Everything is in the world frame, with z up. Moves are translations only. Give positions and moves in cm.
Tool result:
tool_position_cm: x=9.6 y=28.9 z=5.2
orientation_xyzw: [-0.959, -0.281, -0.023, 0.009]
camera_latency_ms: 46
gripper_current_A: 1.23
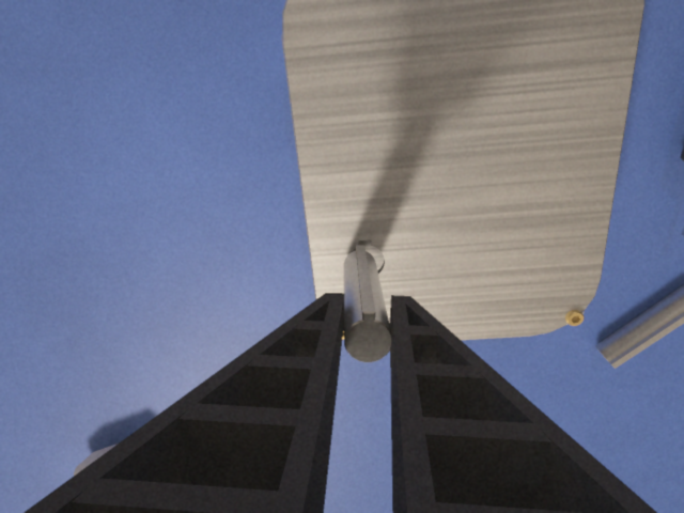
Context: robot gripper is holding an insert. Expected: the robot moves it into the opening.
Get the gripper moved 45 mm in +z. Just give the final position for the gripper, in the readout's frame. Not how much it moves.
x=9.6 y=28.9 z=9.7
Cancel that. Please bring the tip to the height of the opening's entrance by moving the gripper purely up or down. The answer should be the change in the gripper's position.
x=0.0 y=0.0 z=-0.2
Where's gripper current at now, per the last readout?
1.23 A
